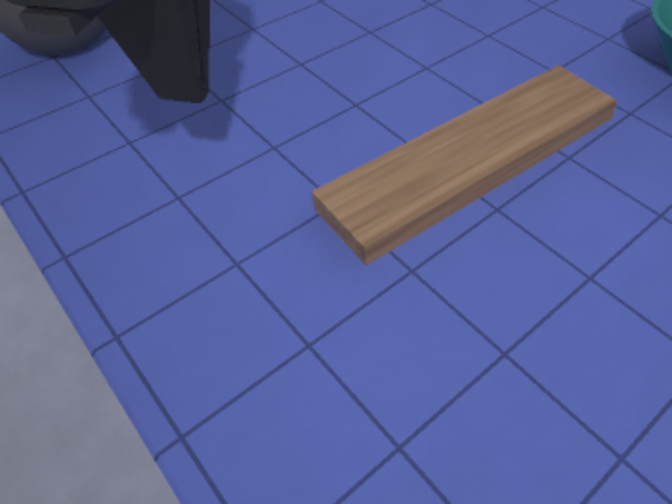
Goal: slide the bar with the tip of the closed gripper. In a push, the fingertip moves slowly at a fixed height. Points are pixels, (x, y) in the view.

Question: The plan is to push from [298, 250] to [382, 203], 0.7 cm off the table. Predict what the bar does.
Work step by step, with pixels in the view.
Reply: In the view, it goes mostly right.
The center of mass is at [475, 151].
The push's line passes through the center of mass.
Pushing right, through the center of mass, slides it with almost no turn.
Answer: It slides along with almost no turn.
